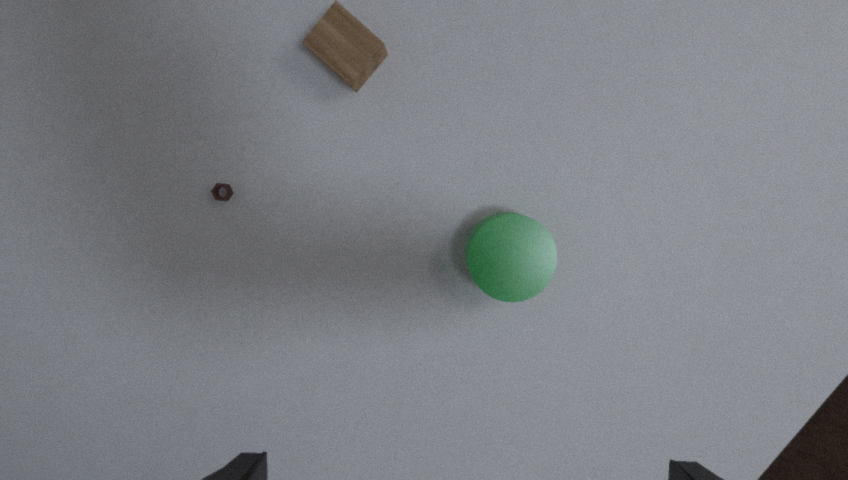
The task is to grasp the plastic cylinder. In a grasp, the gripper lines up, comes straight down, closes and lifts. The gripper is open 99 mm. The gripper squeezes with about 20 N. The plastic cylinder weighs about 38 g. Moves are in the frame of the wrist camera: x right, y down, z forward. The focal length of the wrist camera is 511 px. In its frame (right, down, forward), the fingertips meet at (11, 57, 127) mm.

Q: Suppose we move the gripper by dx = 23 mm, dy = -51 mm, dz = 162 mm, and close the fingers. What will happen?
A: It's held firmly, and lifts cleanly.

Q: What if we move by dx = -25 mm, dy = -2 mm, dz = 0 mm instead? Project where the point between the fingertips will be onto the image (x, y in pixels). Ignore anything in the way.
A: (366, 462)

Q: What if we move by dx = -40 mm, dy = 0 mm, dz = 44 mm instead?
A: (337, 410)

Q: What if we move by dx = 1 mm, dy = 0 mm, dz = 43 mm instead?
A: (457, 411)

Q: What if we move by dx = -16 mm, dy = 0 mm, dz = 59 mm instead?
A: (410, 396)

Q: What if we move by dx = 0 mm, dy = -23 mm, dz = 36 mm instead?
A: (457, 345)

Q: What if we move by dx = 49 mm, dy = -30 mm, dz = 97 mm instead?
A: (561, 301)
